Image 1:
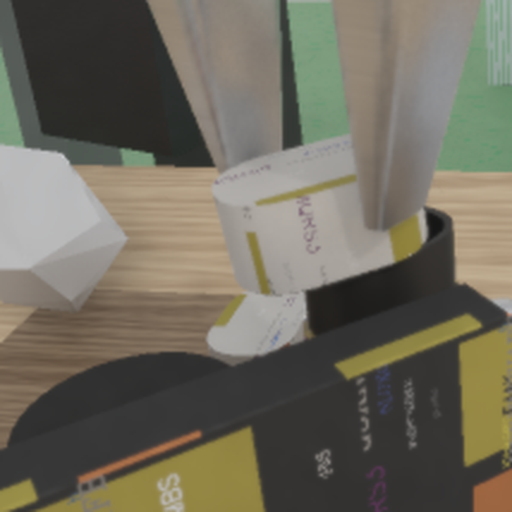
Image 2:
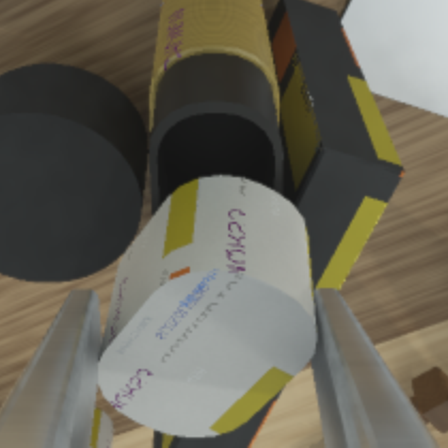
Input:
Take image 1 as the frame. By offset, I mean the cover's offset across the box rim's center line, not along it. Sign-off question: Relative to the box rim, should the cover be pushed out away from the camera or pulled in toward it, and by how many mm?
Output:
Out away from the camera, 9 mm
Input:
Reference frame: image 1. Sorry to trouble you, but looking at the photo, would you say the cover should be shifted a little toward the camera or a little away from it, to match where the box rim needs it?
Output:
away
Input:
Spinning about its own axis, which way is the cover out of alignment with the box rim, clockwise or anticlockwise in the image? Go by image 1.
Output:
It's out clockwise.
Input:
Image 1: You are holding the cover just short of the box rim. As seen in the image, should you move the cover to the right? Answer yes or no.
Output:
Yes
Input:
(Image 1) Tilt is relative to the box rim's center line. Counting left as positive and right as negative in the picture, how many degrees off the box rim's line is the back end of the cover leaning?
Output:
5°
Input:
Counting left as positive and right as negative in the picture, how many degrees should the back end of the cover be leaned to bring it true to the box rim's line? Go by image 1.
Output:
-5°
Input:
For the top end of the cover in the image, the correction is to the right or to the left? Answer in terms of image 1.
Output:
right
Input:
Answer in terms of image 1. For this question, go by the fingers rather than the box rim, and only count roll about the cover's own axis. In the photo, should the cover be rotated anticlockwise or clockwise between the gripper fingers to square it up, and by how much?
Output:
It should be rotated 31° anticlockwise between the fingers.
